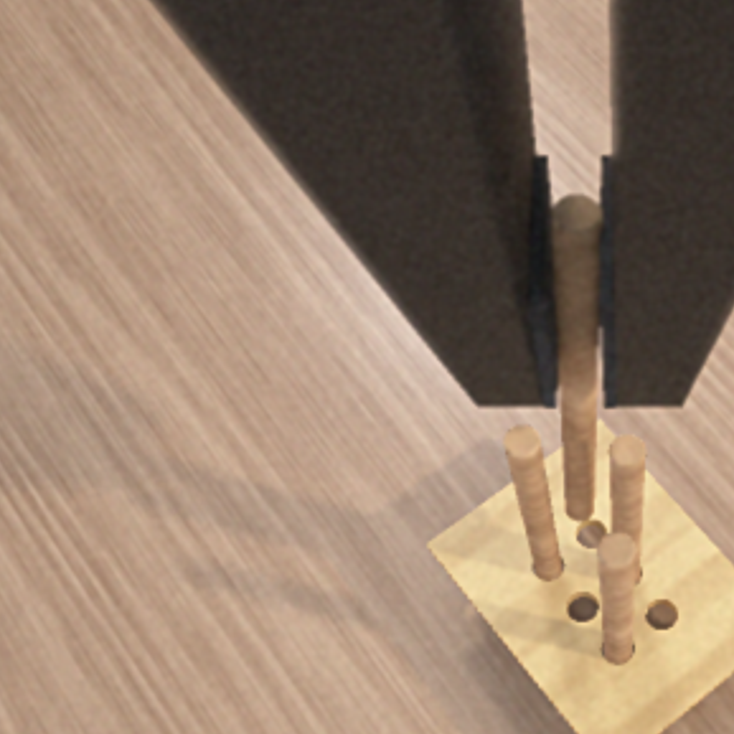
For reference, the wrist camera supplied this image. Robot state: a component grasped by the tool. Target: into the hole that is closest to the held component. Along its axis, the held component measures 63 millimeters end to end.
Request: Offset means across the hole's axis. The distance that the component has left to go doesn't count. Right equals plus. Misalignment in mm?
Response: -2 mm
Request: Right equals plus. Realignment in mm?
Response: 2 mm
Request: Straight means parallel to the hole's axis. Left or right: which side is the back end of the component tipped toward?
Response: Right
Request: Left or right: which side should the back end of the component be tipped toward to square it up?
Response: Left
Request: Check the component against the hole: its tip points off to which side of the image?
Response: Left
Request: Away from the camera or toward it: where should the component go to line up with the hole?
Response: Away from it
